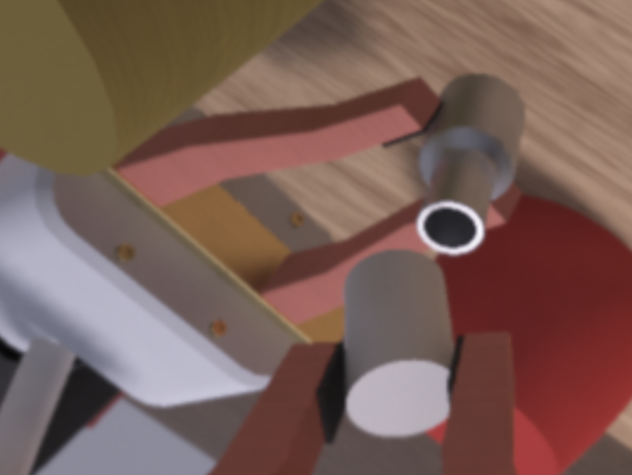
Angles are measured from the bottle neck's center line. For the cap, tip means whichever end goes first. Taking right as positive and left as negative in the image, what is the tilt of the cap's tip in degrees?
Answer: -15°
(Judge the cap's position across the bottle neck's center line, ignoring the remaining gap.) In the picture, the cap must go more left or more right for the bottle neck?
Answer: More right
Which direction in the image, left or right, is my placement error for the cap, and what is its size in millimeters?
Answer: Left, 7.5 mm
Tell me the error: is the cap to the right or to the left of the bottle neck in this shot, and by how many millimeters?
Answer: To the left, 7.5 millimeters
